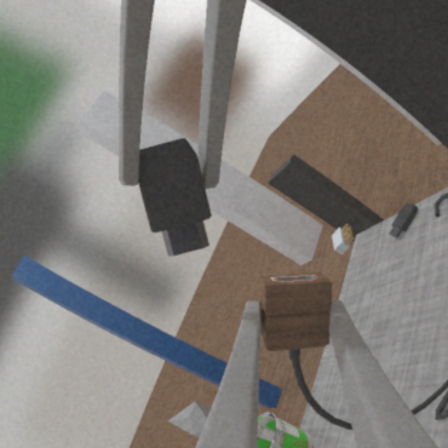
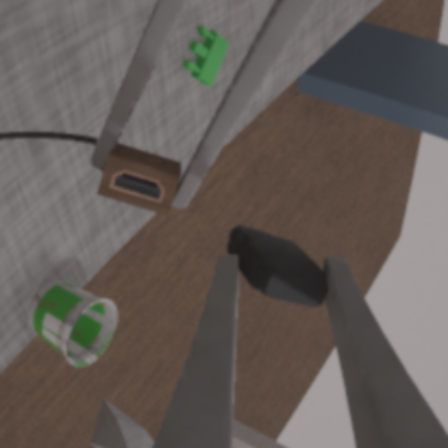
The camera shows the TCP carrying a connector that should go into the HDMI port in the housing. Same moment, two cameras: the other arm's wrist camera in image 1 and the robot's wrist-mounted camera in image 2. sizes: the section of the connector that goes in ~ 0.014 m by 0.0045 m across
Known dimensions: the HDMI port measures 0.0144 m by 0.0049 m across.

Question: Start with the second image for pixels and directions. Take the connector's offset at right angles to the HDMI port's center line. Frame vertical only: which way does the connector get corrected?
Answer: Toward the top

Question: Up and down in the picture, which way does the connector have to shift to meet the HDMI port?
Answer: Up

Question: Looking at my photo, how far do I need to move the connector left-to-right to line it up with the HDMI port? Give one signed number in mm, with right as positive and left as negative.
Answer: -32.4 mm

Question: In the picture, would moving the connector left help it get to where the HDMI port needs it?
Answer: Yes

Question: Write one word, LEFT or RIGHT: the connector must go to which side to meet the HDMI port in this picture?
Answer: LEFT

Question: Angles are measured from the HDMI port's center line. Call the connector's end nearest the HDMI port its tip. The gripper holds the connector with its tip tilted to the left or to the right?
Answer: The tip is tilted to the left.

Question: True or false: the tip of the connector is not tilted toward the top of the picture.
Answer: False

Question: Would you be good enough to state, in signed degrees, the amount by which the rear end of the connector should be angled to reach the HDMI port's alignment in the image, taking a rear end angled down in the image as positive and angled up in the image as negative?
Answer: -3.9°
